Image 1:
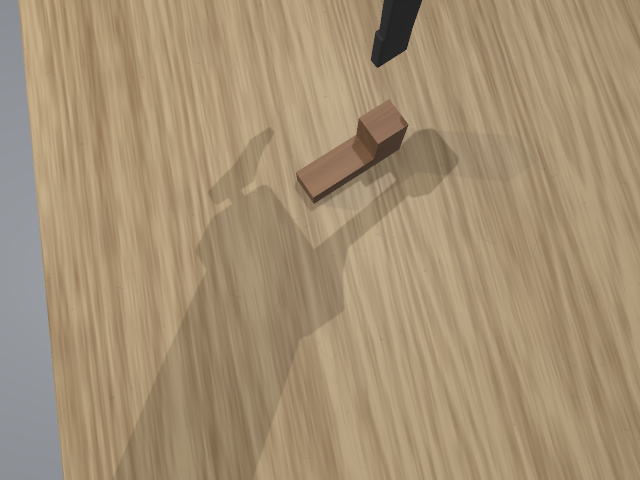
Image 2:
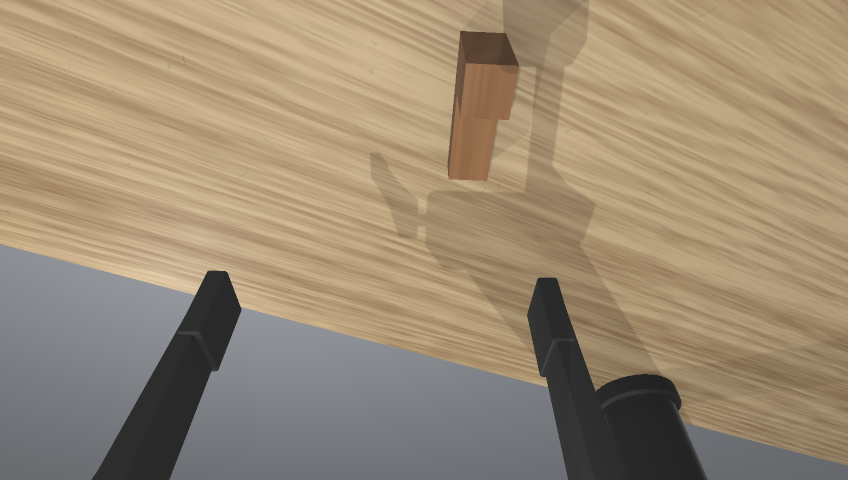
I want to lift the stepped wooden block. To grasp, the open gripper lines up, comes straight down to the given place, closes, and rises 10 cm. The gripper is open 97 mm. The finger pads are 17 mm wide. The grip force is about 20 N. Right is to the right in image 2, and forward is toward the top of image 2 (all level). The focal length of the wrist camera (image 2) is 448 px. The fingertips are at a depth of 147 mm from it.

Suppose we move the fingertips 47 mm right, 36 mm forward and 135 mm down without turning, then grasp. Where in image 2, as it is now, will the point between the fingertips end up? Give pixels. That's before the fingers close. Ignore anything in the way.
(492, 40)

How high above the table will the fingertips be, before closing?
27 mm

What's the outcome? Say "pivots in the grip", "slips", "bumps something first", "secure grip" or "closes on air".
secure grip
